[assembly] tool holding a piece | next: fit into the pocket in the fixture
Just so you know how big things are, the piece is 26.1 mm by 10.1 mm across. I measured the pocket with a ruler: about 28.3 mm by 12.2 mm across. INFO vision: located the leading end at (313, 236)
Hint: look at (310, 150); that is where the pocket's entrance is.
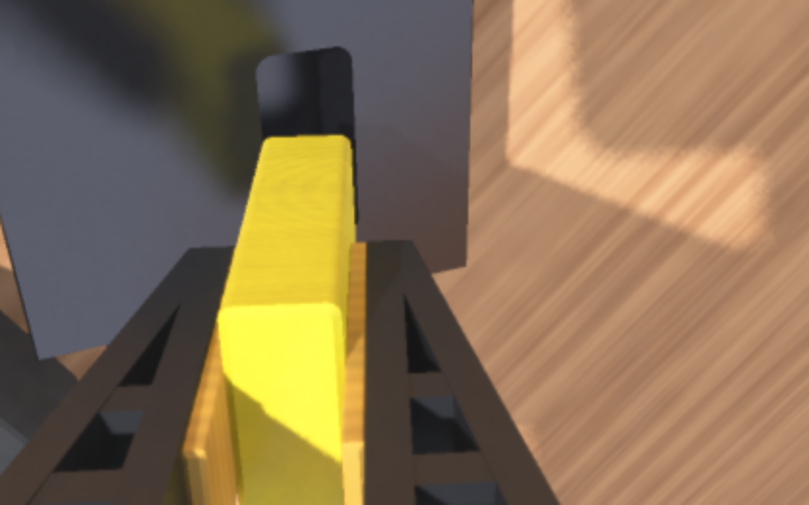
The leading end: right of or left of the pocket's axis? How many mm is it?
left, 4.5 mm
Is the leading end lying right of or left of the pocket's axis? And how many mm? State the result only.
left, 4.5 mm
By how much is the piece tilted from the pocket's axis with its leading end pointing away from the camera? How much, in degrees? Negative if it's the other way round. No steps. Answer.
15
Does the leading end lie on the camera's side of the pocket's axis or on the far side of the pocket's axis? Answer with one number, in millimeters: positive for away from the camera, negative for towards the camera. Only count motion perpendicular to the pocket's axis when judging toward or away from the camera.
2.0
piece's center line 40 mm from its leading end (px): (290, 433)
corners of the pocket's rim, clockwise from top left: (254, 58), (351, 44), (359, 230), (272, 248)
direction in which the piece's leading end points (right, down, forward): [-0.07, -0.41, 0.91]
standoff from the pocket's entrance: 14.3 mm
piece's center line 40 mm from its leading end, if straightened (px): (425, 471)
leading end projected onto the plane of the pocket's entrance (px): (285, 177)
